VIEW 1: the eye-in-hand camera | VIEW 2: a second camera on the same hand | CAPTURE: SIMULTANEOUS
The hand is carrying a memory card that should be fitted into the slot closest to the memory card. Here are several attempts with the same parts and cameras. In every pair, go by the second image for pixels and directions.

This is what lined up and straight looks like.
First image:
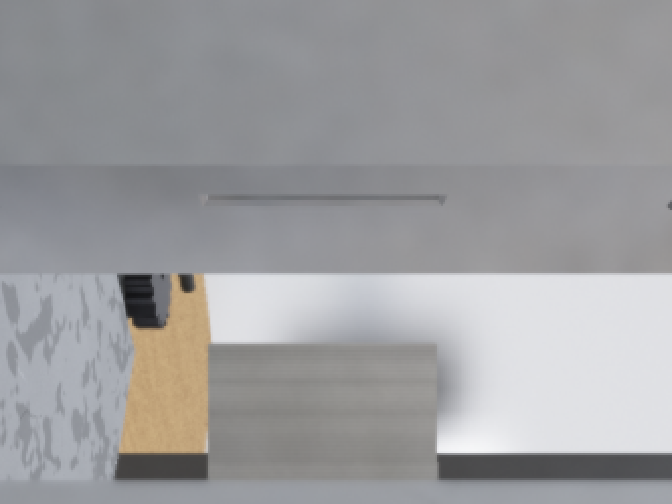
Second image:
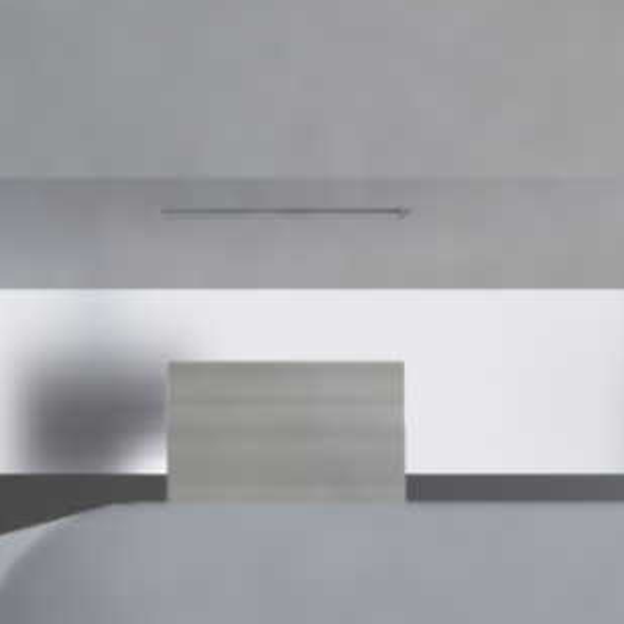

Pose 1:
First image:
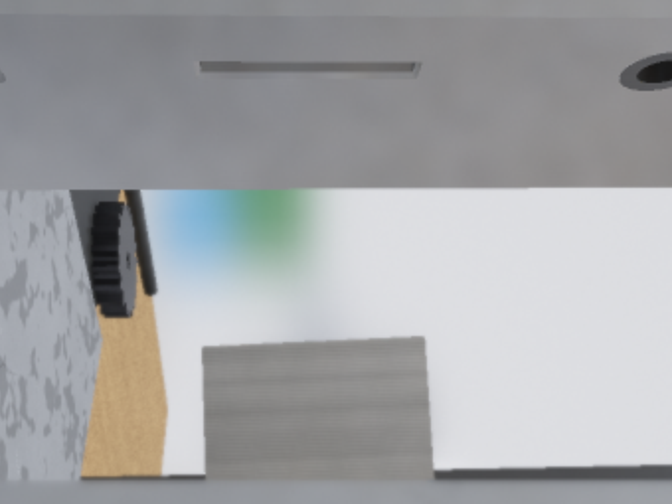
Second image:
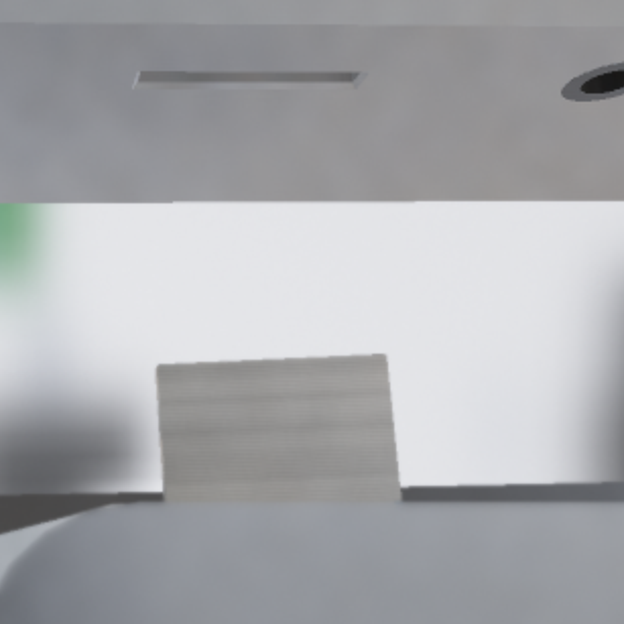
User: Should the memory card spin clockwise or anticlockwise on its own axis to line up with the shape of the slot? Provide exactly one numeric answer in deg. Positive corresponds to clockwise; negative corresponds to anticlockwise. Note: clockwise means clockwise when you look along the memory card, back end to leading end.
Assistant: 3
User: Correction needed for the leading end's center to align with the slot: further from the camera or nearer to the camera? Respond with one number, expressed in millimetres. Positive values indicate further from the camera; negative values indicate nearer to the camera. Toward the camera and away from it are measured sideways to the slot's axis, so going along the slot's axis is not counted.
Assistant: 3.8
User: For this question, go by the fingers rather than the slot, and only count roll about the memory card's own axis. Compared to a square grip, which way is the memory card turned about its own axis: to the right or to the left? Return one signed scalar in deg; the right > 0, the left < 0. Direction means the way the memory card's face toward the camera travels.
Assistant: 0
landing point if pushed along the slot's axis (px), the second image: (256, 63)
